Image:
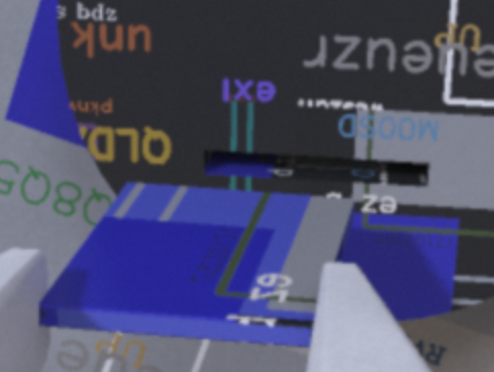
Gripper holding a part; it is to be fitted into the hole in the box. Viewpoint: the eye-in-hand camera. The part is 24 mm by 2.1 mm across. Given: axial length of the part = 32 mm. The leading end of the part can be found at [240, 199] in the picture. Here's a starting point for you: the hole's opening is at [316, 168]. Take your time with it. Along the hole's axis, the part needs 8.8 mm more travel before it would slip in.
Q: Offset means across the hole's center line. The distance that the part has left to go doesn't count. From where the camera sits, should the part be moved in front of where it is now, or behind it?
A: in front

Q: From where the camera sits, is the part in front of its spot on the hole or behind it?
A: behind

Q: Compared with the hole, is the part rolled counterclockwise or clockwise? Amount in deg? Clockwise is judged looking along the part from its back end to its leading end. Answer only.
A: Counterclockwise, 1°

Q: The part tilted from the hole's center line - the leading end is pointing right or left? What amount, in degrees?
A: Right, 5°

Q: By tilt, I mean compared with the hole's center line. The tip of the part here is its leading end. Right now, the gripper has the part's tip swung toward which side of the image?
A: Right

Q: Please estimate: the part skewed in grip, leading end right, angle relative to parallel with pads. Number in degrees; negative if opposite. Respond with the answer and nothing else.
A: 5

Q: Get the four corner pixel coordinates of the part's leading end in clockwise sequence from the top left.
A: [128, 181], [354, 198], [354, 217], [128, 200]

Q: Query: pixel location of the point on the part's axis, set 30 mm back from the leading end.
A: [179, 317]

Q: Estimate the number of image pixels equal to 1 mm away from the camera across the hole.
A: 8.6

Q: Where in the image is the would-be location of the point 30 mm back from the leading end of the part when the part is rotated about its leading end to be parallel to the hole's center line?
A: [207, 320]

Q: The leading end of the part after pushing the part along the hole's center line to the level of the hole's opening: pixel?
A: [248, 171]

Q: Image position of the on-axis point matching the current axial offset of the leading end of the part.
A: [311, 196]
